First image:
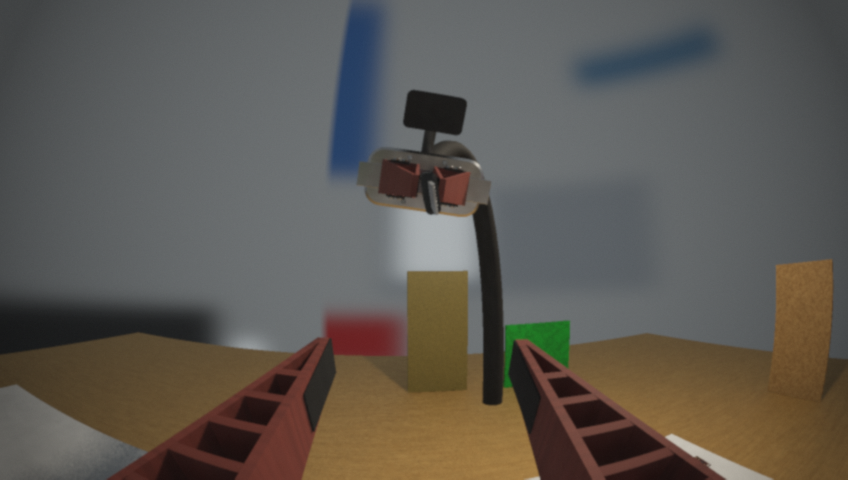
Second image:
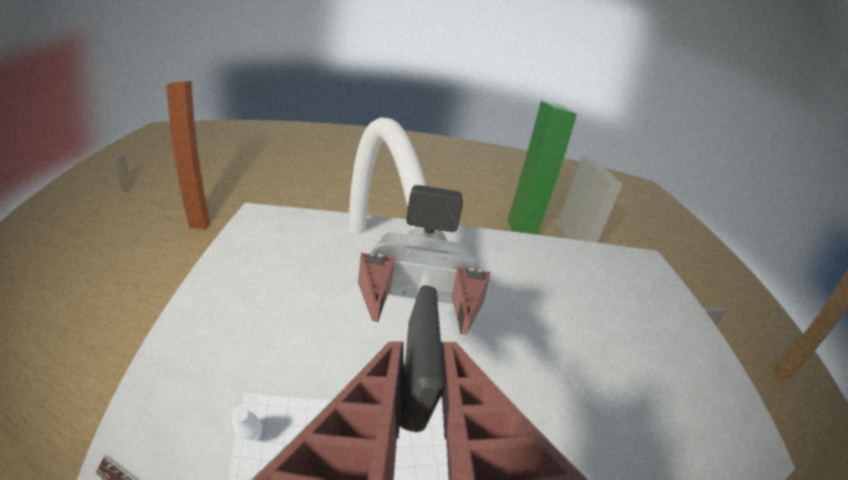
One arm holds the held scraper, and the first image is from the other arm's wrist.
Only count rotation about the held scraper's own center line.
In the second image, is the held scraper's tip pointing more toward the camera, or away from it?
away
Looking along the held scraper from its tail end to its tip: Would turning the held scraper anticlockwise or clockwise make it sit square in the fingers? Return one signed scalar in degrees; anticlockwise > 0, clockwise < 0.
+17
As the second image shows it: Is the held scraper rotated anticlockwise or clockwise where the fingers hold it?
clockwise
